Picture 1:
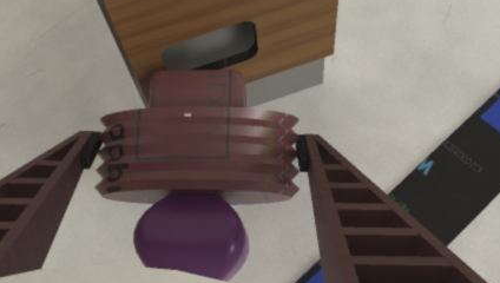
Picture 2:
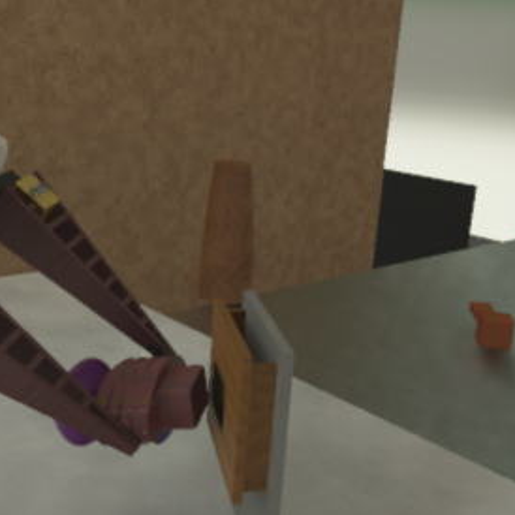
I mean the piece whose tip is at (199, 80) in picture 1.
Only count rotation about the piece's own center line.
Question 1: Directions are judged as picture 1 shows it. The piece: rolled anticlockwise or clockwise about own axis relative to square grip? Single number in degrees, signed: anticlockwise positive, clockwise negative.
+3.9

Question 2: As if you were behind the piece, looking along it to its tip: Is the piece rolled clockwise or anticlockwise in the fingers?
Anticlockwise

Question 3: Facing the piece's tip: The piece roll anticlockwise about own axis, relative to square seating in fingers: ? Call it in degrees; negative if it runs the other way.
-3.9

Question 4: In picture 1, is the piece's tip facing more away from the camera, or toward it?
Away

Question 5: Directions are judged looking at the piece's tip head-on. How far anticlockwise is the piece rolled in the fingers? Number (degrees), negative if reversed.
-3.9
